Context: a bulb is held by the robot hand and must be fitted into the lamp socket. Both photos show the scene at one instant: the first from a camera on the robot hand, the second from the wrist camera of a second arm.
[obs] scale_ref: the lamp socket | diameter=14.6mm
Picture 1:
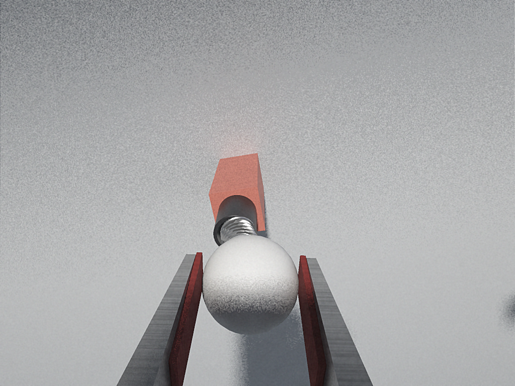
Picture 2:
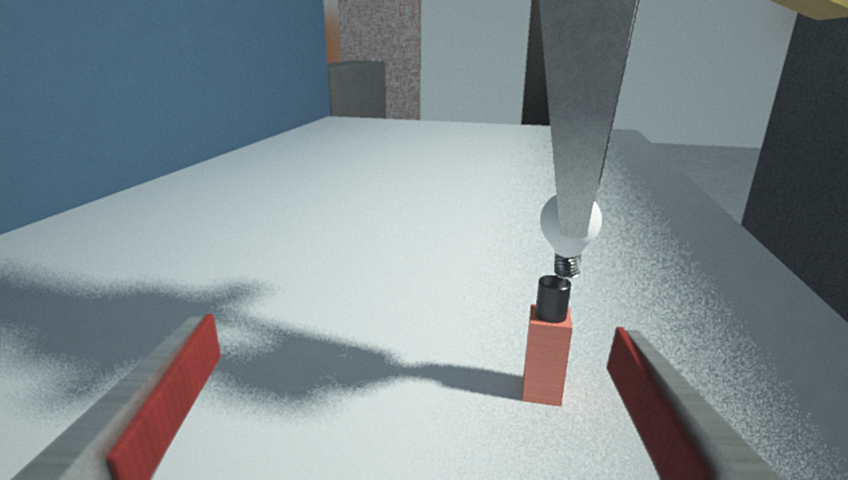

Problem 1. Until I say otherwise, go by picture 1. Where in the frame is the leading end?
(237, 231)
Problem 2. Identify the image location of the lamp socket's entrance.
(234, 234)
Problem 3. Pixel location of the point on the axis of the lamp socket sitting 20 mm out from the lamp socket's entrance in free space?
(231, 261)
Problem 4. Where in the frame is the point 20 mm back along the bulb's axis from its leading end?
(245, 261)
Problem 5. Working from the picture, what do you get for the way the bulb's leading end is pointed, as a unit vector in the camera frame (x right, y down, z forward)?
[-0.17, -0.42, 0.89]
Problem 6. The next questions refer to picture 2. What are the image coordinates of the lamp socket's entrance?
(554, 281)
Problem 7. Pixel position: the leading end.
(566, 272)
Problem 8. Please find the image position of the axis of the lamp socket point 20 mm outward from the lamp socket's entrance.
(559, 248)
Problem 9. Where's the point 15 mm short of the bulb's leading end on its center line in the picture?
(568, 248)
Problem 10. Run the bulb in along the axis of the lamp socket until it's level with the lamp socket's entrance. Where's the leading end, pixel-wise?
(565, 284)
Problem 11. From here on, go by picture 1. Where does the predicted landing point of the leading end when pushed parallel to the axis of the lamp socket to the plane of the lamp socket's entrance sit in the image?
(238, 222)
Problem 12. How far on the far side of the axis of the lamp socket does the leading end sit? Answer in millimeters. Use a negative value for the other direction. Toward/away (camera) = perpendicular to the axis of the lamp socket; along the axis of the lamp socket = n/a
-5.9
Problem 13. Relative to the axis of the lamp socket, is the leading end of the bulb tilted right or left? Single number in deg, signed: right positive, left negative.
-10
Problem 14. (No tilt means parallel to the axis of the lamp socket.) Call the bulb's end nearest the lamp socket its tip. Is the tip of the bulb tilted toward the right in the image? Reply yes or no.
no
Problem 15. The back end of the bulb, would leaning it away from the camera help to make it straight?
No
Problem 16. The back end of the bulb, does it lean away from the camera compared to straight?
Yes
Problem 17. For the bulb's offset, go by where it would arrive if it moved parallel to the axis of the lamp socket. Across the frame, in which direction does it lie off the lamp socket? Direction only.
right
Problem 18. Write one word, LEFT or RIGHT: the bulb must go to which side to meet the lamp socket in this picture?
LEFT
